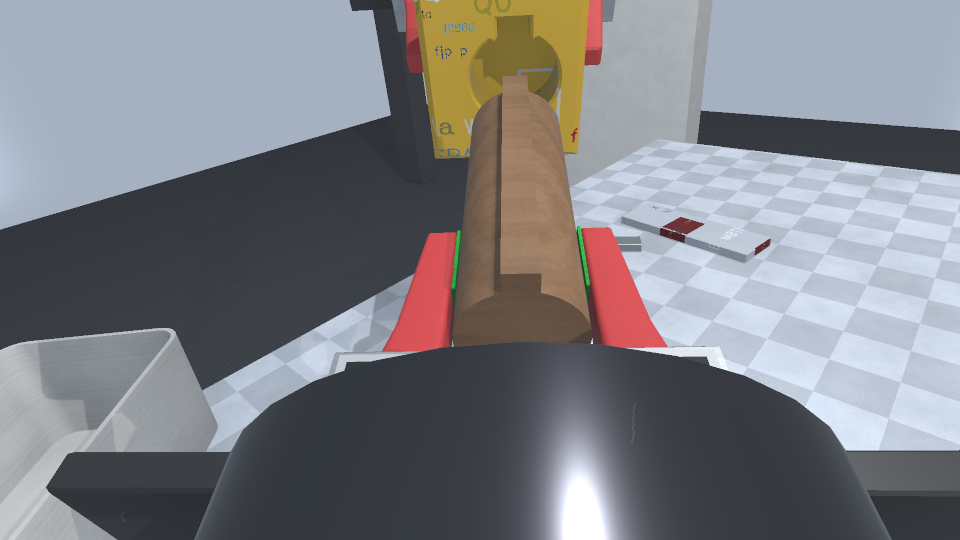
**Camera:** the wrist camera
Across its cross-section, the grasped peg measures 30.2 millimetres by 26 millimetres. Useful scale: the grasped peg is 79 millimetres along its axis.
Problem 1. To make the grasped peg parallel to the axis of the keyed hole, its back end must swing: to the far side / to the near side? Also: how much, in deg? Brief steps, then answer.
Tip at [515, 132]
50 mm back along its center line: [518, 240]
If it were straight, that would be at [518, 240]
The difference has a component of 0.0 px to the near side
At about 3.37 px/mm, that's 0.0 / 3.37 = 0.0 mm
Its back end leans asin(0.0 / 50) = 0° that way
Answer: 0°
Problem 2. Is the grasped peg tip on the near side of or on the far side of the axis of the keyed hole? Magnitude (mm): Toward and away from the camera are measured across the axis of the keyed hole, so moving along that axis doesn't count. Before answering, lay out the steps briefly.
Tip at [515, 132], keyed hole at [514, 79]
Gap along the axis ≈ 29.3 mm
Pushed straight in, it lands at [514, 89]
Its miss has a component of 10.4 px to the far side
Scale that way ≈ 2.89 px/mm
Offset = 10.4 / 2.89 = 3.6 mm
Answer: 3.6 mm to the far side
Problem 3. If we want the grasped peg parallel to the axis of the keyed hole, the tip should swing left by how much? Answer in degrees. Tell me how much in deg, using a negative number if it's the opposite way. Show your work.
Tip at [515, 132]
50 mm back along its center line: [518, 240]
If it were straight, that would be at [518, 240]
The difference has a component of 0.0 px left
At about 4.41 px/mm, that's 0.0 / 4.41 = 0.0 mm
Its back end leans asin(0.0 / 50) = 0° that way
Answer: 0
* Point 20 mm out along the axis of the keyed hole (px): [515, 106]
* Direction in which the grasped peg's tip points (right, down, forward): [0.04, -0.68, 0.73]
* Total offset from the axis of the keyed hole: 3.6 mm
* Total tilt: 0°
